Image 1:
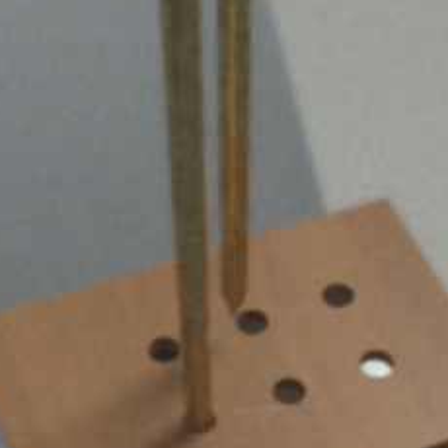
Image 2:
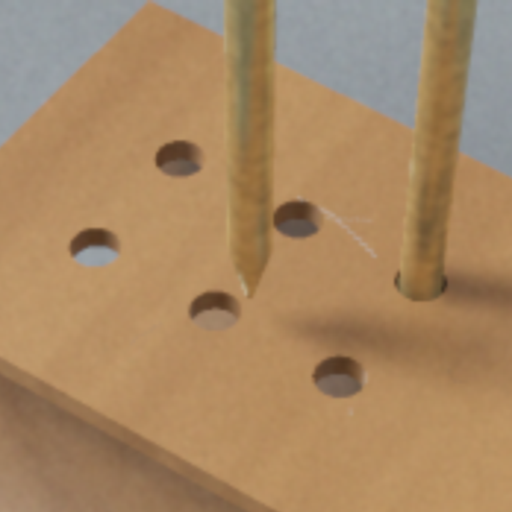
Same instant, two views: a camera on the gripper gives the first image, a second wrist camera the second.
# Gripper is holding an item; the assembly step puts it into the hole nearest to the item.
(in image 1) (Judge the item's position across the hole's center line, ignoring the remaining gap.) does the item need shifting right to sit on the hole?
yes
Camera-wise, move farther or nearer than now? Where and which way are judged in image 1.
Farther
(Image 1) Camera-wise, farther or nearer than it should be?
Nearer
